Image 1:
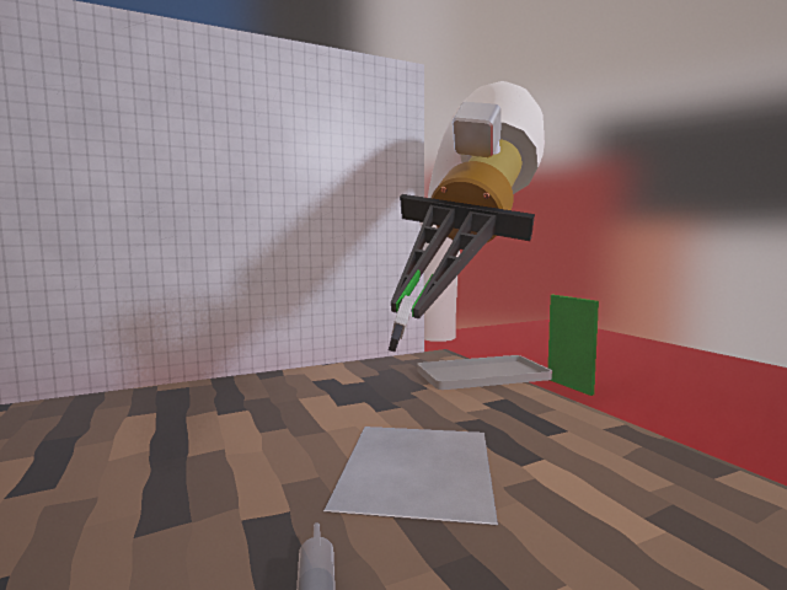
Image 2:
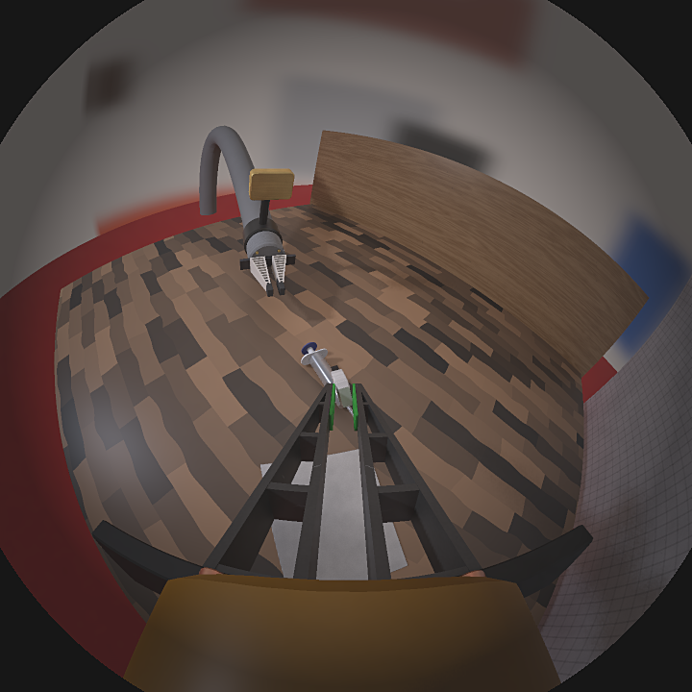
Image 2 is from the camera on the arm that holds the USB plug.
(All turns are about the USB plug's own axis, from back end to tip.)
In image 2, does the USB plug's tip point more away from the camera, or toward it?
Away
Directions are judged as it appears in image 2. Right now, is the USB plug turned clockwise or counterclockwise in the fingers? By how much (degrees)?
Counterclockwise, 14°
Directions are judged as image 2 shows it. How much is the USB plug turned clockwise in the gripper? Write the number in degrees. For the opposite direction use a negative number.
-14
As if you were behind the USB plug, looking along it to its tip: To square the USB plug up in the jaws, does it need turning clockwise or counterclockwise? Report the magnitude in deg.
Clockwise, 14°
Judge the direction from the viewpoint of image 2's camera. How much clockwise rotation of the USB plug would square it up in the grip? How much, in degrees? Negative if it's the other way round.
14
